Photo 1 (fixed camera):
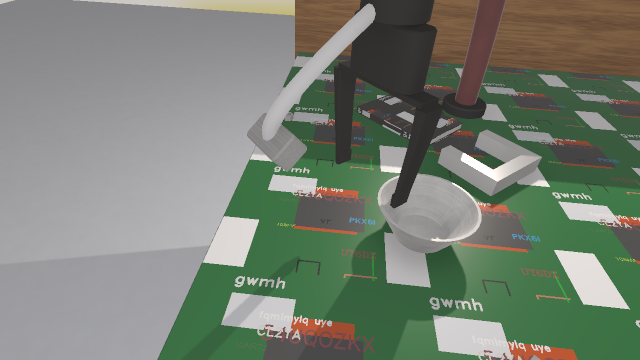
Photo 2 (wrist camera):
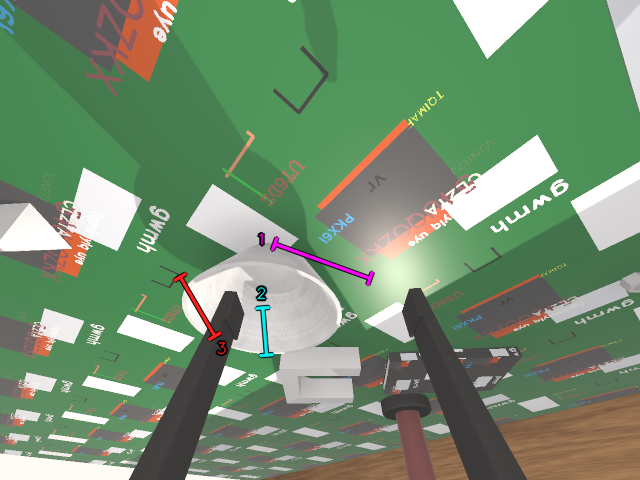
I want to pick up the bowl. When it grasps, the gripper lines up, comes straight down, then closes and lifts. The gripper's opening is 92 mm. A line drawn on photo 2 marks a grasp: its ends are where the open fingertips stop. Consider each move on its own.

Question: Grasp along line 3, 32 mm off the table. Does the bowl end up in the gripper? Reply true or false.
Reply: false

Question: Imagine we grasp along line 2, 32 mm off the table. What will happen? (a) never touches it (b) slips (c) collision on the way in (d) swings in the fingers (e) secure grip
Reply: d

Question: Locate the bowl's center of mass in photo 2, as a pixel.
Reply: (269, 288)
